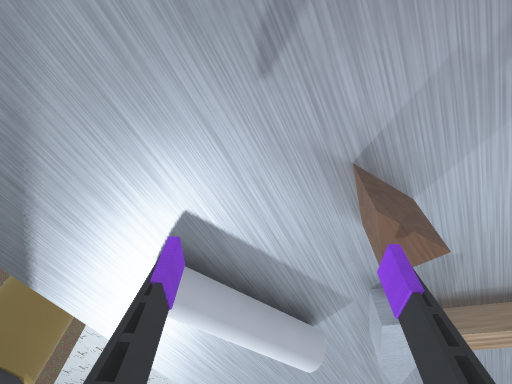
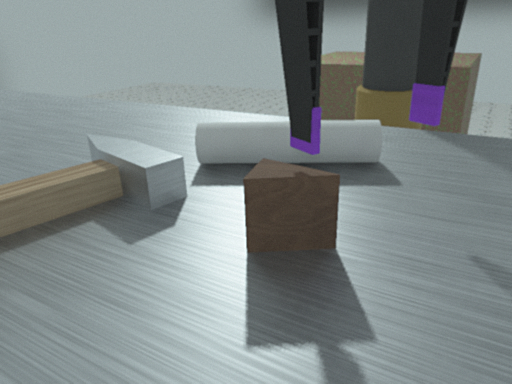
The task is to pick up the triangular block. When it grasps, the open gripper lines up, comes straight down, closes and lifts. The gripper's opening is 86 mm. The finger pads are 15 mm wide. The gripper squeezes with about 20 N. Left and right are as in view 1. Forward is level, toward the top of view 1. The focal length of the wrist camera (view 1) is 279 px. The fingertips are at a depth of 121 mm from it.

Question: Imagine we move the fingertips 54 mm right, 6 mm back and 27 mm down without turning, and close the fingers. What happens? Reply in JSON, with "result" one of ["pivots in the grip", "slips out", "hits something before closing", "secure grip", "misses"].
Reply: {"result": "secure grip"}

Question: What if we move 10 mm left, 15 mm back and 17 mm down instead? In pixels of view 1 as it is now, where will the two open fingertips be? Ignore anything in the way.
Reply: (176, 245) and (343, 251)
